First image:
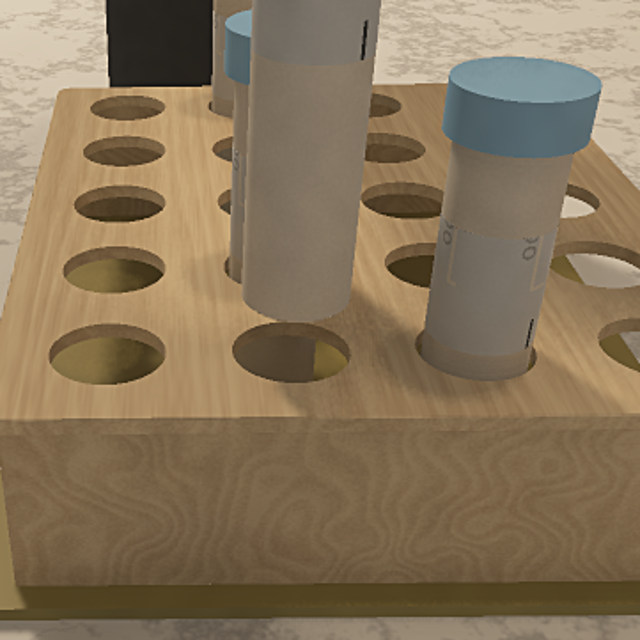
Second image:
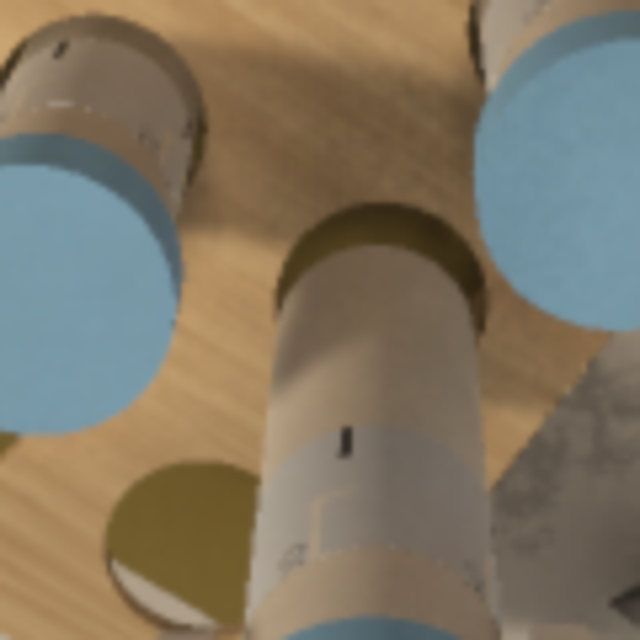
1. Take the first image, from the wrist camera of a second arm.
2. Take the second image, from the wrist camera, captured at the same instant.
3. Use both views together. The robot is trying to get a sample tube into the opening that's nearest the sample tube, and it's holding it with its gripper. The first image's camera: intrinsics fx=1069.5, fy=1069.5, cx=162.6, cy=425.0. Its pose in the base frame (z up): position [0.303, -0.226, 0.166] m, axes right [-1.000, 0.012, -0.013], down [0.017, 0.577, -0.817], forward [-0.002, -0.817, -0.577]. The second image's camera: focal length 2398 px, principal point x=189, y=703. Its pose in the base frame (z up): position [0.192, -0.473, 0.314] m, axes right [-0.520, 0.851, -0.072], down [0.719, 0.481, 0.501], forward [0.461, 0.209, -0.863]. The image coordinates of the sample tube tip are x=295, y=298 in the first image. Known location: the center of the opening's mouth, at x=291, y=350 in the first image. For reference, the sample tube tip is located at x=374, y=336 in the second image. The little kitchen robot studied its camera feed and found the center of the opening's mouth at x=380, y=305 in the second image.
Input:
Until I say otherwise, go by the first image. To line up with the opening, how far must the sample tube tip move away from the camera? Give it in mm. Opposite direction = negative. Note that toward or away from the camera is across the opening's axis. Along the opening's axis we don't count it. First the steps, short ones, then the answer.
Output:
The first image: leading end at x=295, y=298, opening at x=291, y=350
The second image: leading end at x=374, y=336, opening at x=380, y=305
Let g be the gap along the axis, d the offset away from the first image's camera, and s the offset to the right in the first image
s ≈ 0.1 mm
In the first image it looks 10.6 mm out along the axis: 0.86 g + 0.52 d = 10.6
In the second image it looks 3.5 mm out along the axis: 0.35 g - 0.62 d - 0.7 s = 3.5
Solving: g = 11.8 mm, d = 0.9 mm
Answer: -0.9
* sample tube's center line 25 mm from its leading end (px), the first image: x=303, y=183
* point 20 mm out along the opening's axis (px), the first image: x=296, y=264
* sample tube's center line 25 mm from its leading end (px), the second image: x=373, y=425
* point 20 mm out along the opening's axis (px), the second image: x=380, y=370
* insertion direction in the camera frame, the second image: [0.07, -0.50, 0.86]
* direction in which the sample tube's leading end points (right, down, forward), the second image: [0.07, -0.50, 0.86]
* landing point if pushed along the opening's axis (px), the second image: x=375, y=299
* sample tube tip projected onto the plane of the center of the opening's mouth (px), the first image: x=291, y=348
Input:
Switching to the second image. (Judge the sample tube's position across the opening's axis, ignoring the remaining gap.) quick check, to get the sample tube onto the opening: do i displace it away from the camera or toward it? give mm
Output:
away from the camera, 0.8 mm
